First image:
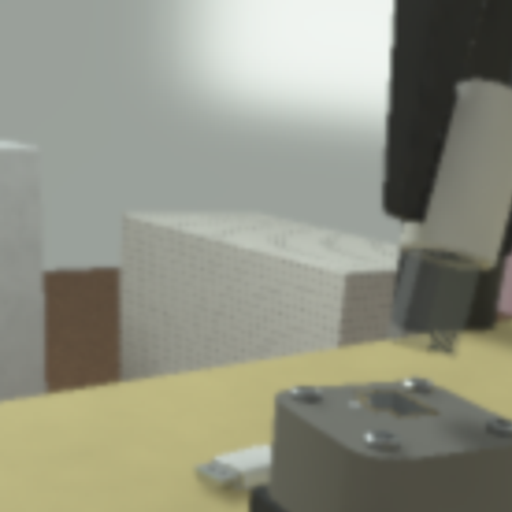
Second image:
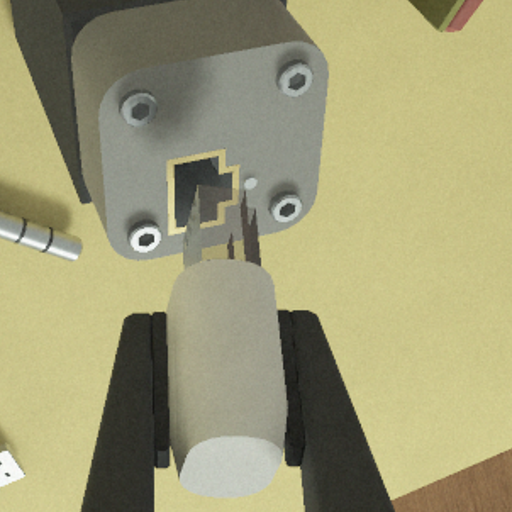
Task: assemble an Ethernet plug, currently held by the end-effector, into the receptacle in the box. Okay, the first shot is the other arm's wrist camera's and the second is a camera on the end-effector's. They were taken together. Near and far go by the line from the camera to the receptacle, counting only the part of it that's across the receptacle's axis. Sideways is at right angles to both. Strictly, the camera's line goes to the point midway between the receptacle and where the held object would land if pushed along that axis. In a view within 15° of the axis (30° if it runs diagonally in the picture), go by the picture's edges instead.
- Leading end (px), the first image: [420, 350]
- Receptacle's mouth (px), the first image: [397, 402]
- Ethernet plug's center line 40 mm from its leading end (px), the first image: [486, 100]
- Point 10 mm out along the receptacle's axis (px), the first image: [404, 344]
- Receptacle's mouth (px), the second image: [196, 192]
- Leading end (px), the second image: [213, 215]
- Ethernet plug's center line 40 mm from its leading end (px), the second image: [229, 465]
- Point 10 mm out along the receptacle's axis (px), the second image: [218, 233]
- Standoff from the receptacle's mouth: 9.9 mm
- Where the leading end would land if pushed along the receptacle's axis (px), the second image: [191, 175]
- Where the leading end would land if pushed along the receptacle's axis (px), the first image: [412, 409]
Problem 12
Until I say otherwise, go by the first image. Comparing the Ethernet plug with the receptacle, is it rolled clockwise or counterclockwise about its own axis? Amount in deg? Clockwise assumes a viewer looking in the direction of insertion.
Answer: Clockwise, 10°
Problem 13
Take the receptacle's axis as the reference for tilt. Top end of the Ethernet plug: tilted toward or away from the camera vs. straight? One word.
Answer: away
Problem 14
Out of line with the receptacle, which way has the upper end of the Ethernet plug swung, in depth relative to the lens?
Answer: Away from the lens
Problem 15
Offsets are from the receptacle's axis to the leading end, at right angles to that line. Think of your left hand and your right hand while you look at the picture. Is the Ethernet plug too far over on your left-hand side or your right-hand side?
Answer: It's too far over on the right-hand side.
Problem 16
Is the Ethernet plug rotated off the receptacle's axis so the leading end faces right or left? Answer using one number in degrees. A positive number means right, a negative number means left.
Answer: -7
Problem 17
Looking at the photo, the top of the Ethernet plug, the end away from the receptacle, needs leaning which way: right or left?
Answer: left
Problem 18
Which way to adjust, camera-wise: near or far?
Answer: Far.
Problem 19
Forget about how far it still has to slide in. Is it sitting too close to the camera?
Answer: Yes
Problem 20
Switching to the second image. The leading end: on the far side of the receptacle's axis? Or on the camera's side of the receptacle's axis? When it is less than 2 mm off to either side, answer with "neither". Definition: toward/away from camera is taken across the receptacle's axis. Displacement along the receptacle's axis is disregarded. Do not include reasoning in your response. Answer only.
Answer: Camera's side
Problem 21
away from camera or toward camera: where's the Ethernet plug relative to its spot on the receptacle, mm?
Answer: toward camera, 3.5 mm
